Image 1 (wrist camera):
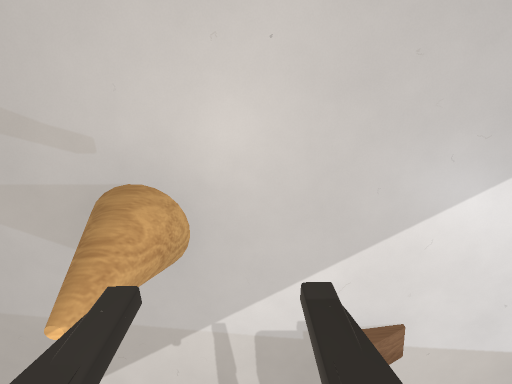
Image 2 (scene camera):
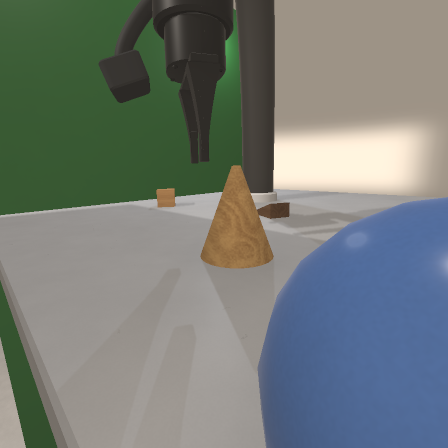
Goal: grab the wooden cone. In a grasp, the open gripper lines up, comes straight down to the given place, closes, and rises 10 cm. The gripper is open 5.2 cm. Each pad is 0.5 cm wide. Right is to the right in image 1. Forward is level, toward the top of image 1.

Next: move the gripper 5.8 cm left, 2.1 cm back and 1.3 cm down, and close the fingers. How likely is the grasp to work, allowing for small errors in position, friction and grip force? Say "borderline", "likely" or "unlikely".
likely

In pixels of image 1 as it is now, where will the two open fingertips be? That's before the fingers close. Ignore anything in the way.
(15, 314) and (147, 311)

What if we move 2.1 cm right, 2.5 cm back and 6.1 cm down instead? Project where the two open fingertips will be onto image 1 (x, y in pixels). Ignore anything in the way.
(225, 251) and (312, 250)

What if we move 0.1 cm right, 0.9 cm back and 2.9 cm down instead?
(173, 262) and (288, 259)

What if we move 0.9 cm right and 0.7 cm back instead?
(171, 310) and (324, 307)

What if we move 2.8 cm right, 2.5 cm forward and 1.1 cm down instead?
(227, 209) and (380, 206)
